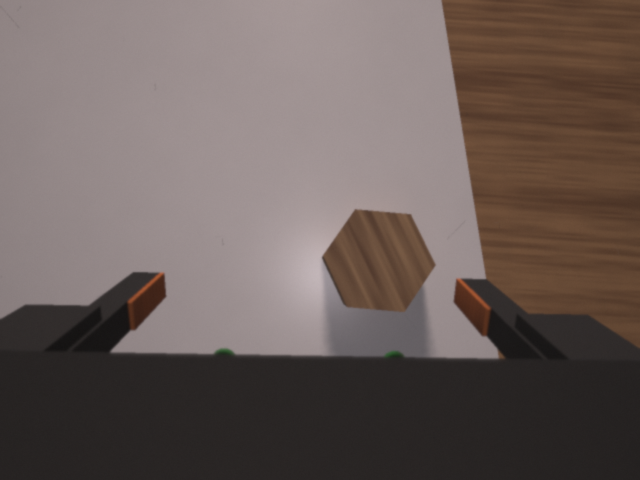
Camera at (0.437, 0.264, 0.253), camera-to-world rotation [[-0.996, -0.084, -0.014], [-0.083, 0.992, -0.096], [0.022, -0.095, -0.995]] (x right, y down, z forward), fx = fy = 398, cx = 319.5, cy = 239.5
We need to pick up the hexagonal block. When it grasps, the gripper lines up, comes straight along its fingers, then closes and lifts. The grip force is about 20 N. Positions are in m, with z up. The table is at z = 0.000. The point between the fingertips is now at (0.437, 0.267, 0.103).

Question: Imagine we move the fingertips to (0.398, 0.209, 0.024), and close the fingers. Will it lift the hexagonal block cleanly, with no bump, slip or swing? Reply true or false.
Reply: false

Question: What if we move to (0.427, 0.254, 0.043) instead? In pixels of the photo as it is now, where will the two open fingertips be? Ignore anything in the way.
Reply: (229, 259) and (434, 263)

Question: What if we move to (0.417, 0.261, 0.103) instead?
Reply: (221, 273) and (507, 279)

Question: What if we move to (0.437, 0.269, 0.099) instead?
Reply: (168, 290) and (450, 295)

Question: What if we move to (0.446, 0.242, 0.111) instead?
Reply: (139, 211) and (441, 218)
